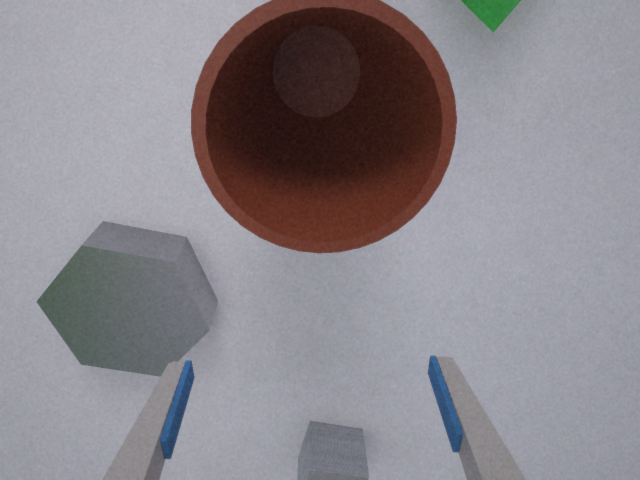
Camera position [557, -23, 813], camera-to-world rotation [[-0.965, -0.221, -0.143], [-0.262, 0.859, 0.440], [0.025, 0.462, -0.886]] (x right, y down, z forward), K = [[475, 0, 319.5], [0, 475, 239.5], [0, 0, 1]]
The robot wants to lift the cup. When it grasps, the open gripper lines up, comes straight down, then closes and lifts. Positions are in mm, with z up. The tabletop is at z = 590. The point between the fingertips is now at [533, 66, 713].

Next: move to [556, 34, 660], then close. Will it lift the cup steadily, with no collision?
No

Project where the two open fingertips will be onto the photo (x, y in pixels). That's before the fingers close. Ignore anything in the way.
[170, 178] and [363, 175]

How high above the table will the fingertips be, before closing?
70 mm

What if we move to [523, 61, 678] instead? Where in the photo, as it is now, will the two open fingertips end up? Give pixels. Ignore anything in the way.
[246, 293] and [437, 290]

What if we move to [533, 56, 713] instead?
[200, 342] and [443, 338]

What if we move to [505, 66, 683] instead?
[295, 321] and [485, 318]

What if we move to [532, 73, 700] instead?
[202, 359] and [414, 355]

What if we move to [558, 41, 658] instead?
[165, 191] and [352, 188]
